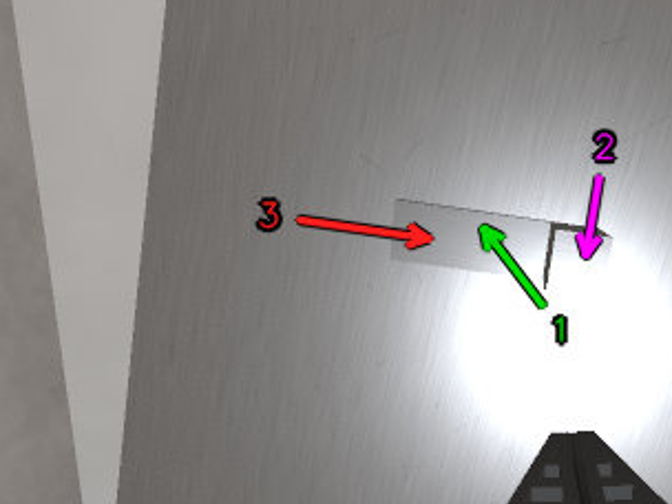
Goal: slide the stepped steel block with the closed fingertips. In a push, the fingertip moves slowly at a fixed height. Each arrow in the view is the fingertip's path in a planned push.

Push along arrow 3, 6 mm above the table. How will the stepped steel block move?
It slides along with almost no turn.

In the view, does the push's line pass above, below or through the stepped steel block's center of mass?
Through it

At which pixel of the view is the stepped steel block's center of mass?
(533, 251)

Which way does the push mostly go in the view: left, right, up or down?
right

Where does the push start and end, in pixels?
From (299, 220) to (428, 238)
